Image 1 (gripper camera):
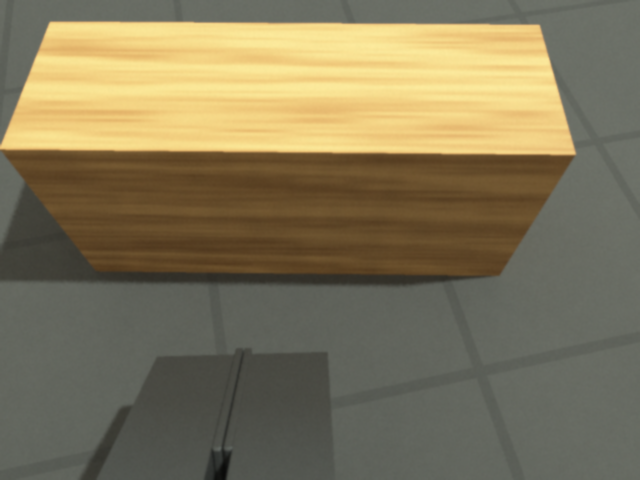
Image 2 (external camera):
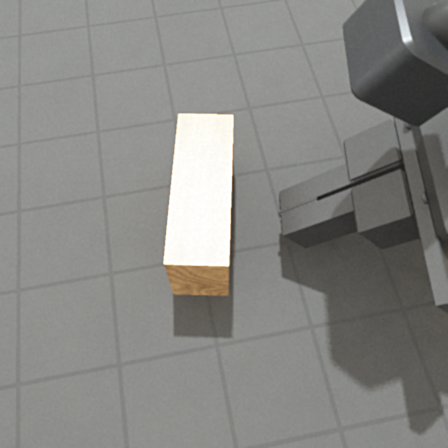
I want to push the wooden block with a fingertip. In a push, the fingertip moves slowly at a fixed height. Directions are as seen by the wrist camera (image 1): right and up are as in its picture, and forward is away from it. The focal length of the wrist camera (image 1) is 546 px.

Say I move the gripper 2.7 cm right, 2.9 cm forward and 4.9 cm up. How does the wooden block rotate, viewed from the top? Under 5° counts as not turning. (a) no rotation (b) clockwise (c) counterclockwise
c
